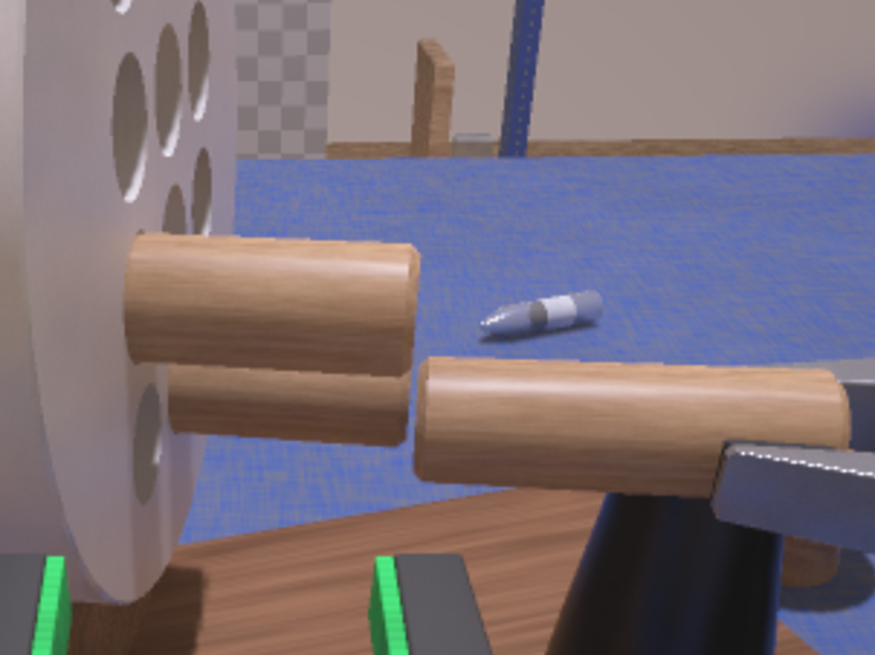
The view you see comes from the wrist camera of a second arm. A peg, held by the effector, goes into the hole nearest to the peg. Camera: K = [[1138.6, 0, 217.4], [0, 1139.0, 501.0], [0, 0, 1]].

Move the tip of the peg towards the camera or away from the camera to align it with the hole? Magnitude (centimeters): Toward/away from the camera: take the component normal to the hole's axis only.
Hard to tell from this view: probably between 0.1 cm away and 1.2 cm away. I'd look again from closer, or from another side.
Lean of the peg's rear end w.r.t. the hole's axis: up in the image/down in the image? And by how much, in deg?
Up, 1 degree
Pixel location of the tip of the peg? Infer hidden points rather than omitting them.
[415, 419]
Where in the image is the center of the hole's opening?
[147, 444]
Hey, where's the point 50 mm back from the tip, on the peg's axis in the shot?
[705, 432]
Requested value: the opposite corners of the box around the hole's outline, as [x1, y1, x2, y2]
[133, 382, 161, 505]
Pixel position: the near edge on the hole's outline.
[133, 444]
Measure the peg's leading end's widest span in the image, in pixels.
106 px
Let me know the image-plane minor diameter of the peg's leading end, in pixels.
2 px
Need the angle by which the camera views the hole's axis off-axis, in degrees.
77 degrees
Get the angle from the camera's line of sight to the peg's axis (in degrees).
90 degrees
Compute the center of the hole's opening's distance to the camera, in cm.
22.1 cm
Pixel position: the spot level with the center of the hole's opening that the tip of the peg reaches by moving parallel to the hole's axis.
[145, 401]
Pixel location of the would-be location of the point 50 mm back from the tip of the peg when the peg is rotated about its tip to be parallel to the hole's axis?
[704, 438]
